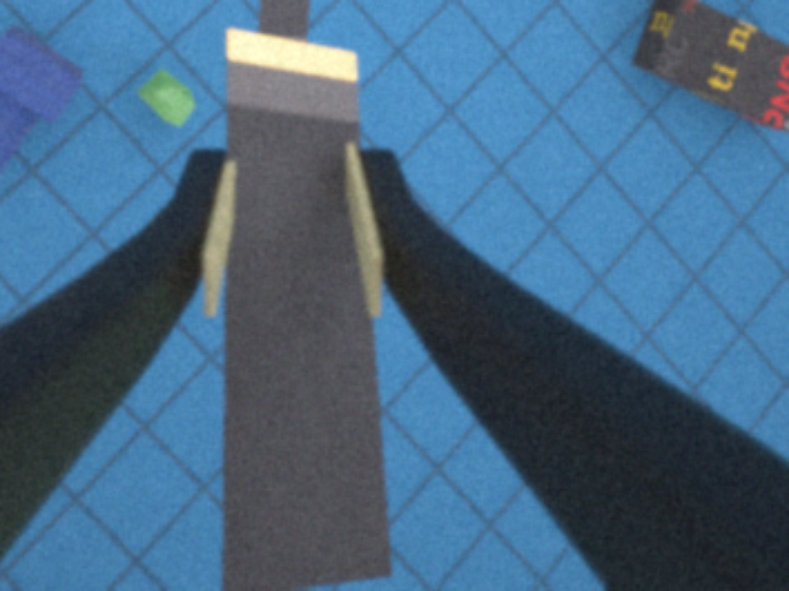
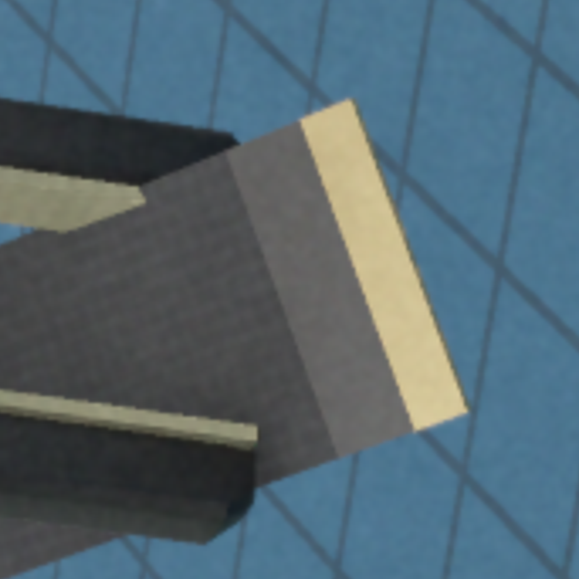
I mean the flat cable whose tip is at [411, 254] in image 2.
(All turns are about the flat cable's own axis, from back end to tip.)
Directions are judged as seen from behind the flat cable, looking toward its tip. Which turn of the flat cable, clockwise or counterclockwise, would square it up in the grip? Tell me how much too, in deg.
counterclockwise, 30°
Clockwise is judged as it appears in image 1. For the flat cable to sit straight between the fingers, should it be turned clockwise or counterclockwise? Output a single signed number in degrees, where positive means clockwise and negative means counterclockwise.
-30
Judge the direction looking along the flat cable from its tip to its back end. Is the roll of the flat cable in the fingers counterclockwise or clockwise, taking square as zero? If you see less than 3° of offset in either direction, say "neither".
counterclockwise
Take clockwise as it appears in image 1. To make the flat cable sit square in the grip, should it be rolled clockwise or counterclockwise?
counterclockwise
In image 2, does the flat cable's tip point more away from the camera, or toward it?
toward
